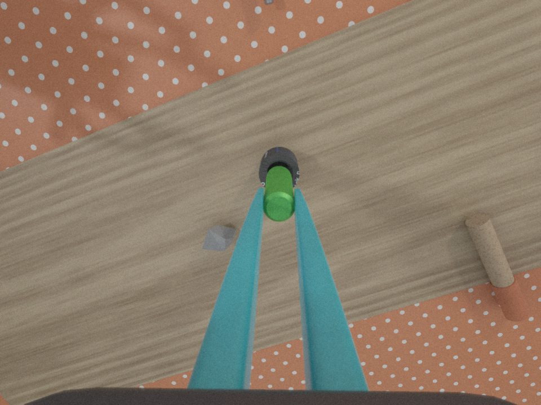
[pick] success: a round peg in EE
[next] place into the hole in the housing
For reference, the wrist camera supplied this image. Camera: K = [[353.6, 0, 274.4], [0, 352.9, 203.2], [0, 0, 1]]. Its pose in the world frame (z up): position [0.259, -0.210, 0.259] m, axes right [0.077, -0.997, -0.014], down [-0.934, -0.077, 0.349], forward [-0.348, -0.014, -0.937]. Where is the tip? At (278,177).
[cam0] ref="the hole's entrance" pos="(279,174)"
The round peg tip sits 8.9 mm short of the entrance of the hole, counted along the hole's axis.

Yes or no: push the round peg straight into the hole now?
Yes. It's lined up and straight, so slide it straight in.
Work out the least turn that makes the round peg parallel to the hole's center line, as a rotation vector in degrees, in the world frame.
[0, 0, 0]
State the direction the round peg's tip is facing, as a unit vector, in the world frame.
[0.00, 0.00, -1.00]
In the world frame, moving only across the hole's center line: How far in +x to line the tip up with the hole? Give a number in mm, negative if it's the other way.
-0.1
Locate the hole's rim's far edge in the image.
(278,185)
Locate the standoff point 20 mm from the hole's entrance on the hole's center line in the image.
(279,182)
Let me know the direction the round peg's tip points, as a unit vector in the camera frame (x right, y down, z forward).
[0.01, -0.35, 0.94]
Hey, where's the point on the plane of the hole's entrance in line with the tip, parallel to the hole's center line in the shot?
(279,173)
